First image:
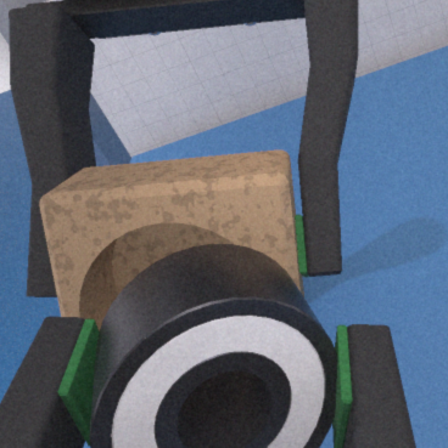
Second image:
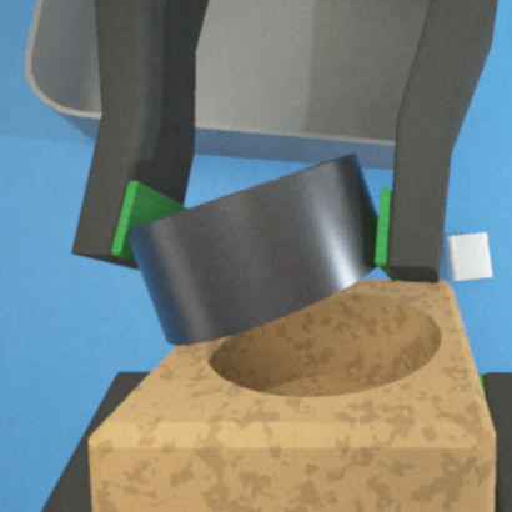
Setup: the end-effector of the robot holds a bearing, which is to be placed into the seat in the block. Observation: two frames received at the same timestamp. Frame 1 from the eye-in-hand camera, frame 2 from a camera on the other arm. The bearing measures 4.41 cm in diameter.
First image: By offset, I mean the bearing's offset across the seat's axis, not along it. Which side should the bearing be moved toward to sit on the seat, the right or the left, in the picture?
left
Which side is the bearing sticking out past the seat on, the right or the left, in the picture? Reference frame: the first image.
right
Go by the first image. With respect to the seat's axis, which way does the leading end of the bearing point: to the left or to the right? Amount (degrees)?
left, 19°
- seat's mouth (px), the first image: x=175, y=313
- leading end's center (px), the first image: x=206, y=340
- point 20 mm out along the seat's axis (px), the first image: x=149, y=375
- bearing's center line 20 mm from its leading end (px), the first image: x=225, y=411
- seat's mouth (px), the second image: x=327, y=333
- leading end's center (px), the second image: x=283, y=287
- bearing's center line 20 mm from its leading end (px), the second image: x=249, y=191
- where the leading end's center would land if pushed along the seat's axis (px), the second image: x=284, y=329
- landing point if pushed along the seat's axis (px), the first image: x=213, y=317
